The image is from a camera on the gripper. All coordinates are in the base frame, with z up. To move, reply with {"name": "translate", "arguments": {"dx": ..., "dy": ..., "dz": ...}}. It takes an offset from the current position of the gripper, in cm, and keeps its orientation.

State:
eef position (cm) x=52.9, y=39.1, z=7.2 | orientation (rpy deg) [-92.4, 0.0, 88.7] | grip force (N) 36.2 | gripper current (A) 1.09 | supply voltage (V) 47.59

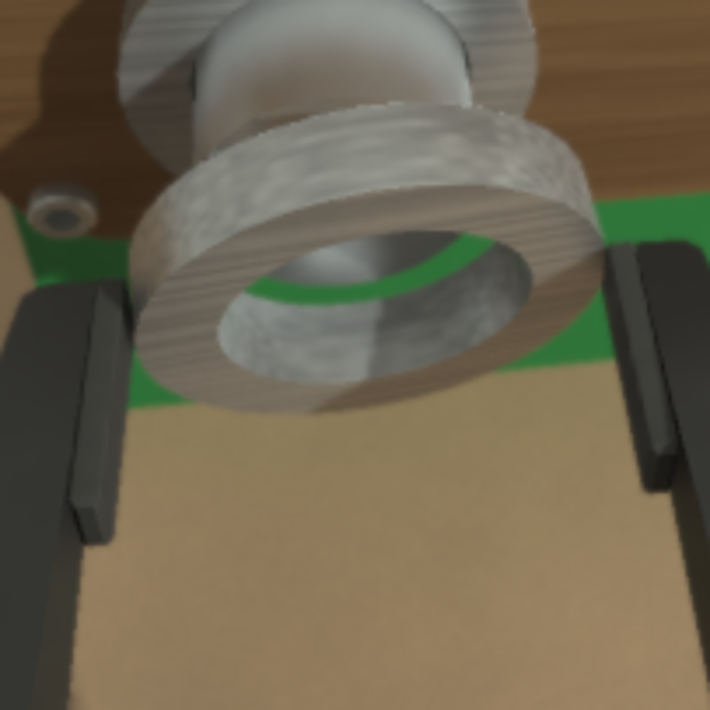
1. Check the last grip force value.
36.2 N
